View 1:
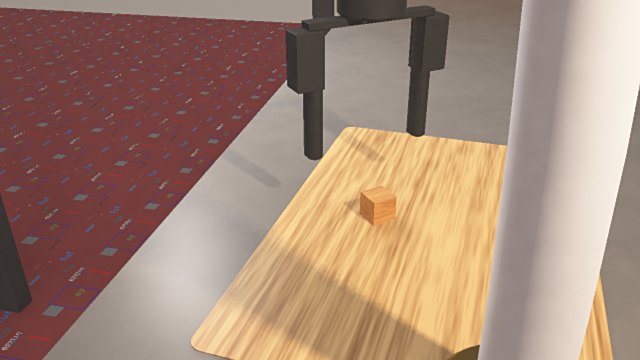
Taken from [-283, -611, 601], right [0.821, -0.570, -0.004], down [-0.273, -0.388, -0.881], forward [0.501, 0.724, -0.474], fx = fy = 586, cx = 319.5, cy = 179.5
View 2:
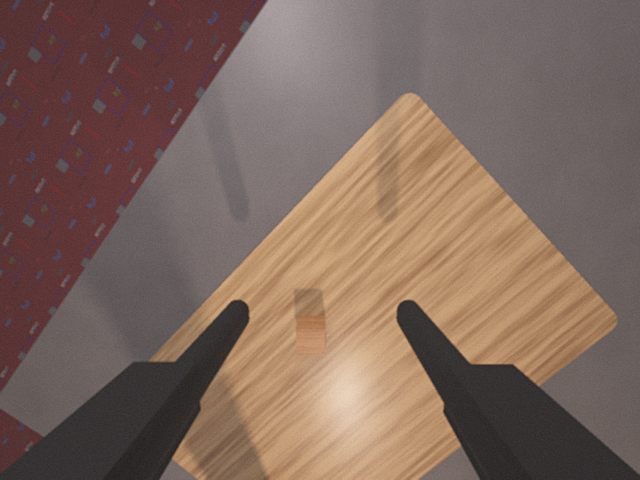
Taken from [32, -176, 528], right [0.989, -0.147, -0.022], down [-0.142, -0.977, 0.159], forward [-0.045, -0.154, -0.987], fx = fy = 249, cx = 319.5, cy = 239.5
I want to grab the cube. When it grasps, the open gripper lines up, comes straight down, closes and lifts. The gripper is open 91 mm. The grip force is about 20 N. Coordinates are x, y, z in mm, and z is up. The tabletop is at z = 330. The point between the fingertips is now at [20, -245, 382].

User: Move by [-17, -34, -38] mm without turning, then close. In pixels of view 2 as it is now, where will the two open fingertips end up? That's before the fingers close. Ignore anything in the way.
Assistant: [251, 334] and [365, 335]

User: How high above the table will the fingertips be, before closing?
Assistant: 14 mm

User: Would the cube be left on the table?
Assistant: No.

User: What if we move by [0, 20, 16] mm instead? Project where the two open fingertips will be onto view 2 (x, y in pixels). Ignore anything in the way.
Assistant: [234, 292] and [400, 292]
